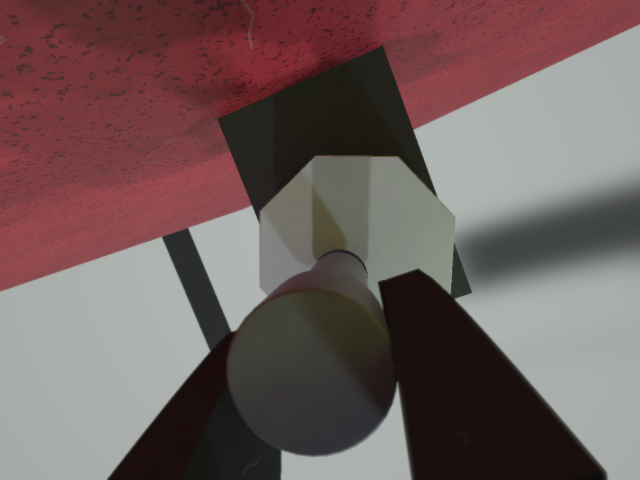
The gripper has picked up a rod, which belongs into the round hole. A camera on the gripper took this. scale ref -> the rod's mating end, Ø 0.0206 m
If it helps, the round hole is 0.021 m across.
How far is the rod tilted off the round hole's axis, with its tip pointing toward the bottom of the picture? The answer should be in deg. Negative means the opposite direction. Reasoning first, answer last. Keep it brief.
Tip at x=338, y=281
50 mm back along its center line: x=327, y=317
If it were straight, that would be at x=319, y=334
The difference has a component of 17.1 px toward the top of the picture
At about 4.11 px/mm, that's 17.1 / 4.11 = 4.2 mm
Its back end leans asin(4.2 / 50) = 5° that way, so its tip points toward the bottom of the picture
So: 5
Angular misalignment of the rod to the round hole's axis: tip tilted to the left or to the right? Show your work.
Tip at x=338, y=281
50 mm back along its center line: x=327, y=317
If it were straight, that would be at x=319, y=334
The difference has a component of 8.0 px to the right
At about 4.25 px/mm, that's 8.0 / 4.25 = 1.9 mm
Its back end leans asin(1.9 / 50) = 2° that way, so its tip points to the left
So: Left
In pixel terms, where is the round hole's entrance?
x=339, y=277
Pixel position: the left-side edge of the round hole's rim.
x=311, y=276
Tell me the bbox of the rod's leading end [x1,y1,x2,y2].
[310, 252, 367, 309]
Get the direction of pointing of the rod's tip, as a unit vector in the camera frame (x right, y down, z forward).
[0.08, -0.05, 1.00]
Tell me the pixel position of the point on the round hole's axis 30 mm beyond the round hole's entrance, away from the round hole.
x=330, y=301
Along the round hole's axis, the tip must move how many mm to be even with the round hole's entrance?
Unclear from nearly end-on: about 1 to 16 mm. A side view would help.
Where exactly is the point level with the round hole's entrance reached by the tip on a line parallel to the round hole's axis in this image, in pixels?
x=340, y=277
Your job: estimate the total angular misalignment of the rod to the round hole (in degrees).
5
